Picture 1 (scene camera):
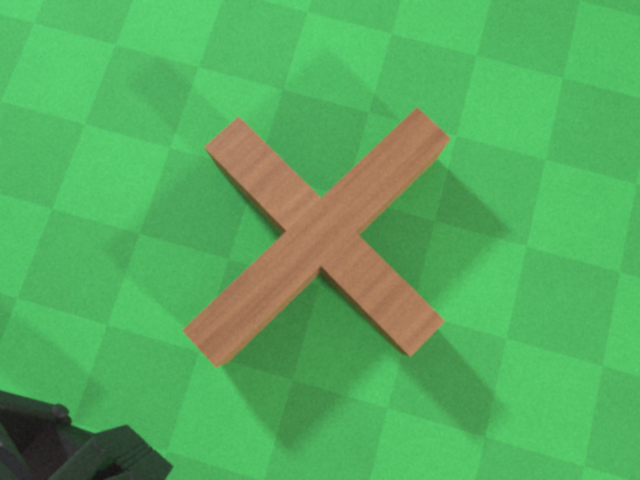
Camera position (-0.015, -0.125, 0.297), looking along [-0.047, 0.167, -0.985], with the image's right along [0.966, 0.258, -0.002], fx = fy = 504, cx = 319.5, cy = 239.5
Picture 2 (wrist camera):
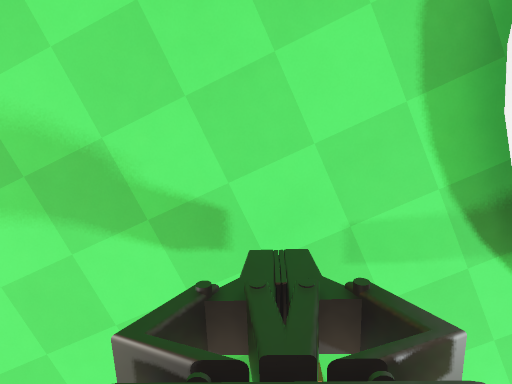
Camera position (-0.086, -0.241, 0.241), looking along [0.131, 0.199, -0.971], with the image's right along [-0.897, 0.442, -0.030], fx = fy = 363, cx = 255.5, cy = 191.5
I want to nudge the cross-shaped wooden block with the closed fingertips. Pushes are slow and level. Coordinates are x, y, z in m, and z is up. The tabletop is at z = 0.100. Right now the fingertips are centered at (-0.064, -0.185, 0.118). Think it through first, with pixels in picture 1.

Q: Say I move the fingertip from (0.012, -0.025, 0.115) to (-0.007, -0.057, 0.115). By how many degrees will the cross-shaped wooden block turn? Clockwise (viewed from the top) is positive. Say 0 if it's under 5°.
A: Center of mass: (320, 236)
Path: (455, 91) to (387, 156)
Looking along the push, its line passes 0.004 m right of the center of mass.
That leaves almost no lever to turn it.
Answer: 0
